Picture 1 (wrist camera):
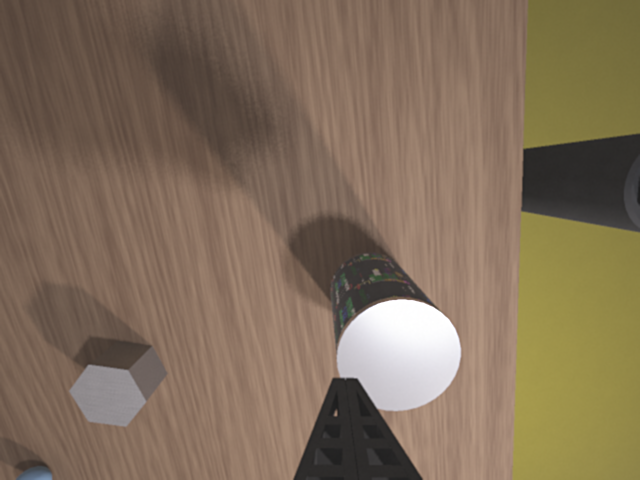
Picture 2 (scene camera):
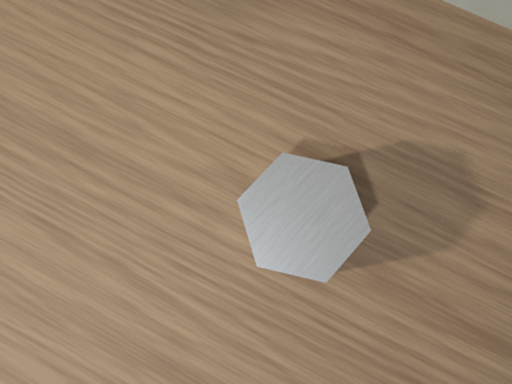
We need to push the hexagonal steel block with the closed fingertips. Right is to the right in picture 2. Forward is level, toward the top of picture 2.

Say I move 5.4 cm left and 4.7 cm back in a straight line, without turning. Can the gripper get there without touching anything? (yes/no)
yes
